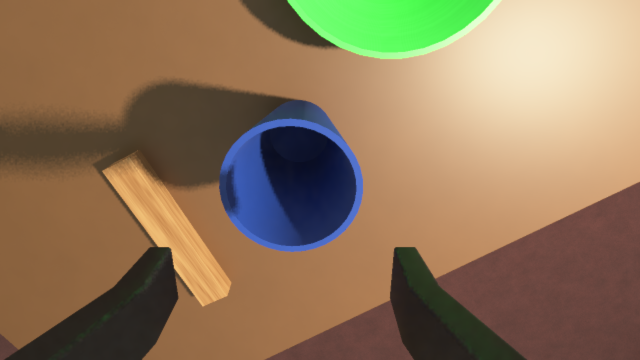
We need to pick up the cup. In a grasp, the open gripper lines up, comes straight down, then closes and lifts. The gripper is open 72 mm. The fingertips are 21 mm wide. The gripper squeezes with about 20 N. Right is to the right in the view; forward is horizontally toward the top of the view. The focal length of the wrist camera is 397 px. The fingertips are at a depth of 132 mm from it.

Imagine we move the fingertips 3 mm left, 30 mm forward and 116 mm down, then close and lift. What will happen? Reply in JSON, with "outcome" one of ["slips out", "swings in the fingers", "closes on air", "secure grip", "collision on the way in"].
{"outcome": "slips out"}

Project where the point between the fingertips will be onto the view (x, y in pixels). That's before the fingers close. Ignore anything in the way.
(291, 111)

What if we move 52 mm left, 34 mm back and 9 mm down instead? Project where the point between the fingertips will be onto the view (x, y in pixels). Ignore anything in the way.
(151, 335)

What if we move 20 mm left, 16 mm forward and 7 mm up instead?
(214, 244)

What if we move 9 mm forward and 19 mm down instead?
(286, 223)

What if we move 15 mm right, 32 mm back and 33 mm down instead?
(326, 291)

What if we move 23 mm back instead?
(286, 328)
